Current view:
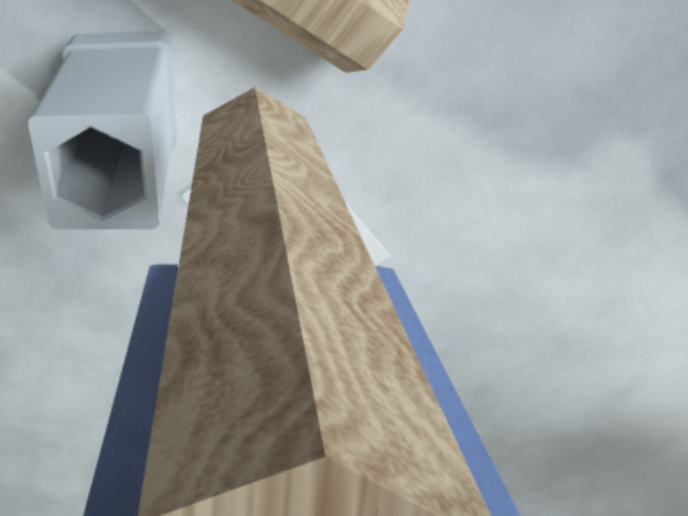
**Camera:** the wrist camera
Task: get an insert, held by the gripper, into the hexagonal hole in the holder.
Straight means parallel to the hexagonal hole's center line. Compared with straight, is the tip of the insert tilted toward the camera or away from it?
The tip is tilted 12.0° away from the camera.
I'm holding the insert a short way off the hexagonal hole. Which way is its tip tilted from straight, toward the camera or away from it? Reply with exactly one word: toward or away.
away
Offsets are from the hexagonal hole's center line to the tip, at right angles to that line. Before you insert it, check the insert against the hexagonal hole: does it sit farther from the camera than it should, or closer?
Closer
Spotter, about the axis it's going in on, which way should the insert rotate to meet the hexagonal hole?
Counterclockwise
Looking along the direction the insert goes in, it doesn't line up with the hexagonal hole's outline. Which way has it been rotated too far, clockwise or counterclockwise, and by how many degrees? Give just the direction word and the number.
clockwise 1.9
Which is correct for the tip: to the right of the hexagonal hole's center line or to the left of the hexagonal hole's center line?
right
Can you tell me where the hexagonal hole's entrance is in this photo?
(96, 175)
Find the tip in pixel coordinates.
(252, 144)
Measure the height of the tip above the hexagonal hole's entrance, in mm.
6
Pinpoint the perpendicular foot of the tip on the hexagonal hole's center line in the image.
(92, 186)
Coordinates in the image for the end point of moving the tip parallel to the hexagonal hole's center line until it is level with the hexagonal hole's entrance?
(251, 134)
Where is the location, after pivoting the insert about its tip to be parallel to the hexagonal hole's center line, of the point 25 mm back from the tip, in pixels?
(256, 192)
